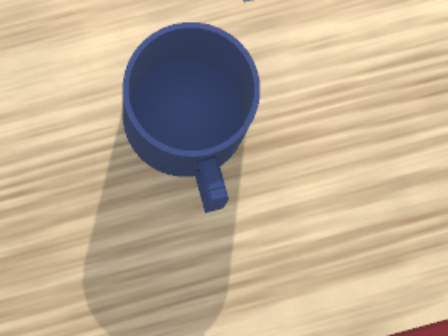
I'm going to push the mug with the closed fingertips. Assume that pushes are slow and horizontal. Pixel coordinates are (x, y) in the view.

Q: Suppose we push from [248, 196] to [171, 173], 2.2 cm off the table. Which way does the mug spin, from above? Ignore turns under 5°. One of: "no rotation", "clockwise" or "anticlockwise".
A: clockwise
